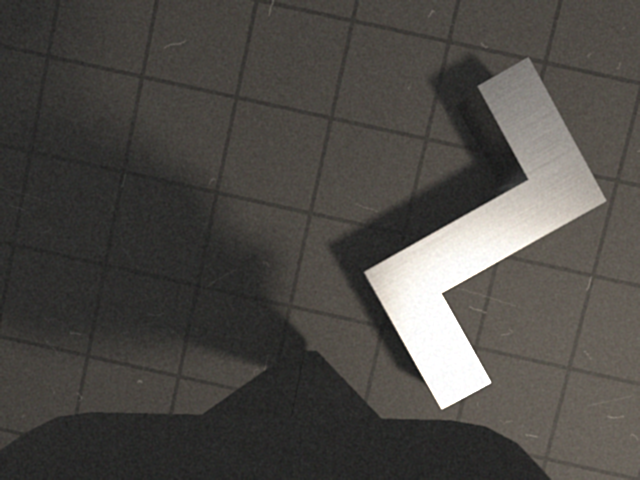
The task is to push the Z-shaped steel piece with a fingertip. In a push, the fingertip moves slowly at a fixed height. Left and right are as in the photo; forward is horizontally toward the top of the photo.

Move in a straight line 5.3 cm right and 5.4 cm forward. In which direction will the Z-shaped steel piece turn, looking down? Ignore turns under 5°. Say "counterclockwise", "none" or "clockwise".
clockwise
